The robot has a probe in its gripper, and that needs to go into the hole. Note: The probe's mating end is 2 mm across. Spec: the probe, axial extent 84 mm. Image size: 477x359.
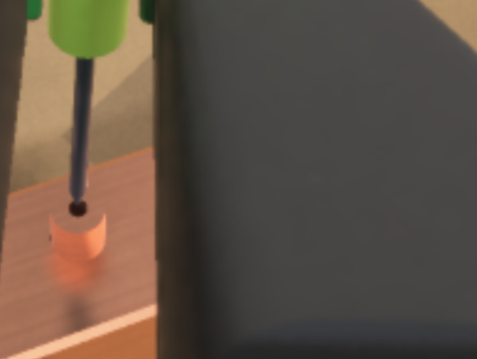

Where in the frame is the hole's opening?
(78, 208)
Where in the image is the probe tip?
(76, 203)
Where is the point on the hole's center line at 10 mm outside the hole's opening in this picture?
(77, 162)
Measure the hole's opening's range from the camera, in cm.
16.5 cm
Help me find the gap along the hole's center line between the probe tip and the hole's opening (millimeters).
4.4
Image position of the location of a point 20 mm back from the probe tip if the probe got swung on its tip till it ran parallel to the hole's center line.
(76, 105)
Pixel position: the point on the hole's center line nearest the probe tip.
(78, 188)
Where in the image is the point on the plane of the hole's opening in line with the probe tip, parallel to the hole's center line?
(76, 223)
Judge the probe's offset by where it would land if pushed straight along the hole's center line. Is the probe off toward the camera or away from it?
toward
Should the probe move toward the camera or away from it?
away
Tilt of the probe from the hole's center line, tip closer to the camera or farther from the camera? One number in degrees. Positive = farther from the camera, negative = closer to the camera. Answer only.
-2.9
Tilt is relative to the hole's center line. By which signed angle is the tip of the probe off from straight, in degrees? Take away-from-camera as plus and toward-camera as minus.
-2.9°
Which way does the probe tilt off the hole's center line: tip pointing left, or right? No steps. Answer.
left
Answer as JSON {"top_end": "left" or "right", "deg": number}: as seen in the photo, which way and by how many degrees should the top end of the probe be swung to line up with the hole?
{"top_end": "left", "deg": 2.1}
